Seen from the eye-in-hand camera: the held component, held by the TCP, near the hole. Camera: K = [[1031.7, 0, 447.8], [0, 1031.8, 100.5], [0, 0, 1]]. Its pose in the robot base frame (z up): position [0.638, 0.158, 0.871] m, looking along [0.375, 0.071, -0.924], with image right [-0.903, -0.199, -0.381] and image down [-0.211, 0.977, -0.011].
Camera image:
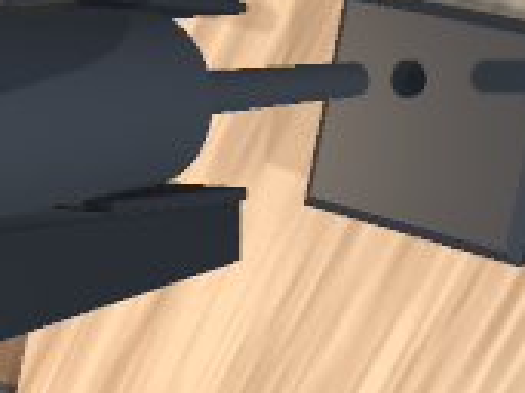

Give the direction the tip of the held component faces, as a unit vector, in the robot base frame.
[-0.02, -0.08, -1.00]
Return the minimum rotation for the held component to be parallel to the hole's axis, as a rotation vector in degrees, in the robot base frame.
[4, -1, 0]
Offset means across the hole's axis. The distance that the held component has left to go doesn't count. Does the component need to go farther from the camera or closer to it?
Closer to the camera, by 1.2 mm.
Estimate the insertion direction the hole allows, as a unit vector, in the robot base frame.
[0.00, 0.00, -1.00]
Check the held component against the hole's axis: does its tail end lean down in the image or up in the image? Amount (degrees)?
4° down
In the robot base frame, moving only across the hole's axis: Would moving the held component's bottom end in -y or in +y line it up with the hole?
-y
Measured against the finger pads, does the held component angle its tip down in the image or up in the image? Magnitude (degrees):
3° up
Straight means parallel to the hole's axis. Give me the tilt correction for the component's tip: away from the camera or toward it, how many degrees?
Away from the camera, 2°
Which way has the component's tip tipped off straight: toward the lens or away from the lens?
Toward the lens, by 2°.
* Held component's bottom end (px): [354, 79]
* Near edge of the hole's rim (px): [425, 80]
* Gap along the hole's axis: 13.0 mm
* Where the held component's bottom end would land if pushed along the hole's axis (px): [400, 82]
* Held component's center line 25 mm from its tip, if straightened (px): [236, 72]
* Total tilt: 5°
